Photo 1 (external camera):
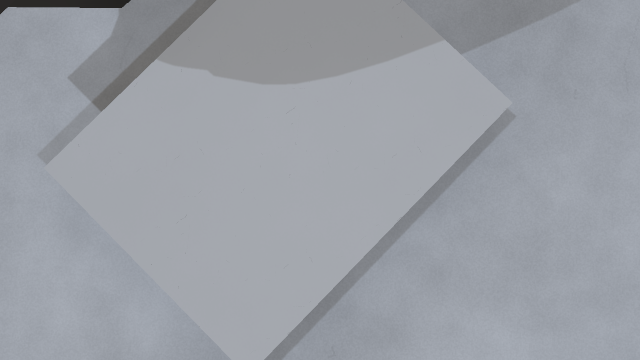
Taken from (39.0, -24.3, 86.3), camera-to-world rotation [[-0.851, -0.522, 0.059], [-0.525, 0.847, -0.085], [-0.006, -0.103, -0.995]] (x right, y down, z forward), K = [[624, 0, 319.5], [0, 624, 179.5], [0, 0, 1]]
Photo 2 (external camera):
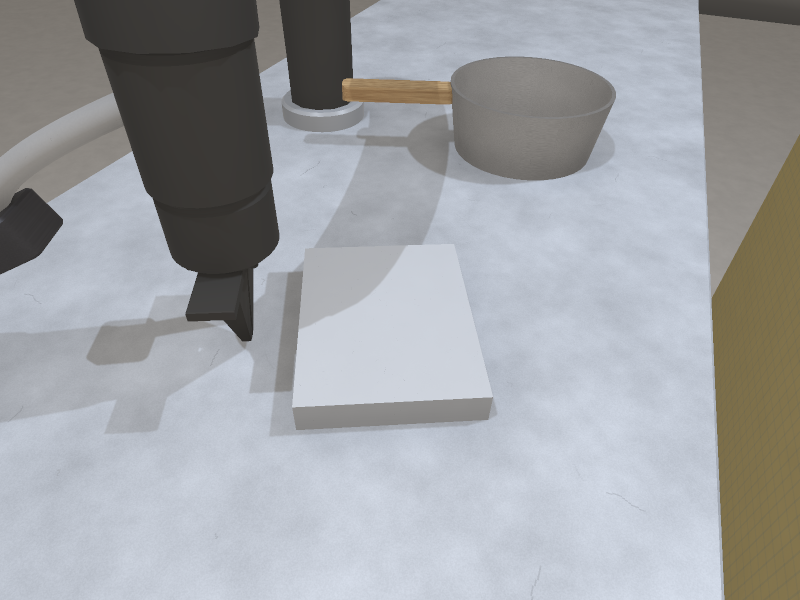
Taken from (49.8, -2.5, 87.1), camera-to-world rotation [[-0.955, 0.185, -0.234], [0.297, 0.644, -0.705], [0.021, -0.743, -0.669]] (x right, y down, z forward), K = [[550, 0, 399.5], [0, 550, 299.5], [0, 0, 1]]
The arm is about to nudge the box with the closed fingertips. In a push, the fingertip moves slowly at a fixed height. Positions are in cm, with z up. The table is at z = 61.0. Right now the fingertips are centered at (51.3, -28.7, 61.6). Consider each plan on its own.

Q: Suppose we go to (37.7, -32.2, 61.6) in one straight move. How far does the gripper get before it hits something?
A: About 3.4 cm

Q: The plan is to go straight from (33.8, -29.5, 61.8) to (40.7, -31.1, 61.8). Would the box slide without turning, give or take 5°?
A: No.

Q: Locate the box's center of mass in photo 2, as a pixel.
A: (386, 324)

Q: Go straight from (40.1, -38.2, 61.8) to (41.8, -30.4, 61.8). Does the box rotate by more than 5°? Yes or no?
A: No

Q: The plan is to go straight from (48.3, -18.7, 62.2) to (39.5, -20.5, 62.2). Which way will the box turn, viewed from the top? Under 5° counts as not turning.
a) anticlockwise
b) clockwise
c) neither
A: a

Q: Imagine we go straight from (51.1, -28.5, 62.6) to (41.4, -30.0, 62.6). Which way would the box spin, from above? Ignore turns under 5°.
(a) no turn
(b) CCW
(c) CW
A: c
